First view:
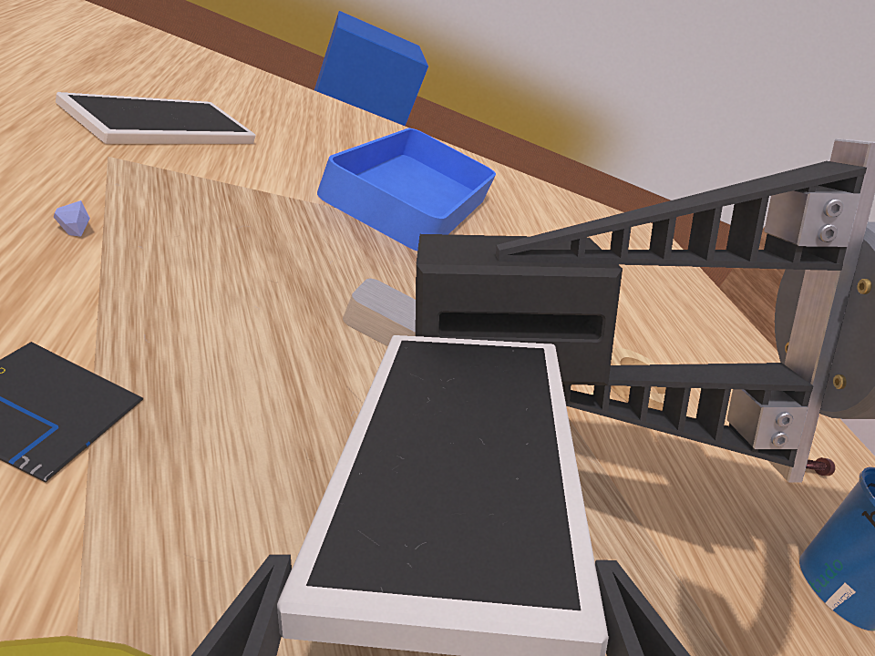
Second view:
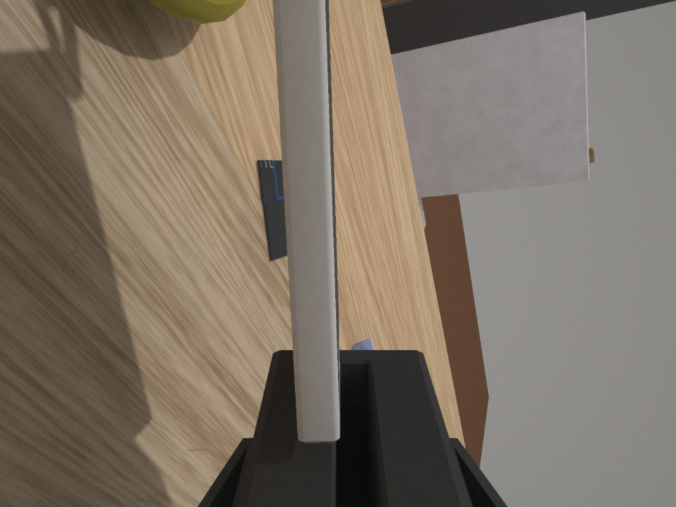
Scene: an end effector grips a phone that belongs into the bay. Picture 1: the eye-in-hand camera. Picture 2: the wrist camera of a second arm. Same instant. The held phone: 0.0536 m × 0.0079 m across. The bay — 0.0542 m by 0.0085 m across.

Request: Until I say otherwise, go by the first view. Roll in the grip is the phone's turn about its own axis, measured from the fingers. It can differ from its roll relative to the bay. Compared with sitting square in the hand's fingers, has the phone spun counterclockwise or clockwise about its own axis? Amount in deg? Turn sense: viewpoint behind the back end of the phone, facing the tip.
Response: 0°
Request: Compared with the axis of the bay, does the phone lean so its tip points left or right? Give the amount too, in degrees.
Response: right, 6°
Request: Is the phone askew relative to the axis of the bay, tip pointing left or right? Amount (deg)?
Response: right, 6°
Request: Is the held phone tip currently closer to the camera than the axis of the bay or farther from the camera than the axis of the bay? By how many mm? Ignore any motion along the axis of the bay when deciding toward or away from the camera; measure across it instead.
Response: farther, 3 mm
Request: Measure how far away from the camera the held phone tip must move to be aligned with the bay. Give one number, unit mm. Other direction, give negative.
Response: -3
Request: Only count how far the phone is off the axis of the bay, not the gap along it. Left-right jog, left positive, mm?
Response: -17 mm
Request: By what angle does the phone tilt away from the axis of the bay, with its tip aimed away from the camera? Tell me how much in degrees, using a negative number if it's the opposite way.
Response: 0
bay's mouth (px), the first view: (520, 326)
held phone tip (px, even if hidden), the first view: (472, 349)
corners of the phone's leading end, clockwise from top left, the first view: (395, 337), (551, 346), (550, 361), (395, 352)
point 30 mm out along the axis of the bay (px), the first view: (533, 362)
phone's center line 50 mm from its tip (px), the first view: (463, 426)
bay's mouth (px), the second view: (355, 431)
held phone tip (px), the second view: (323, 376)
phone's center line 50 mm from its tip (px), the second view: (314, 163)
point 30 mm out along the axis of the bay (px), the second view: (357, 301)
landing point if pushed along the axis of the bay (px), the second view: (323, 386)
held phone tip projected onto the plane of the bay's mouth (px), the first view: (472, 346)
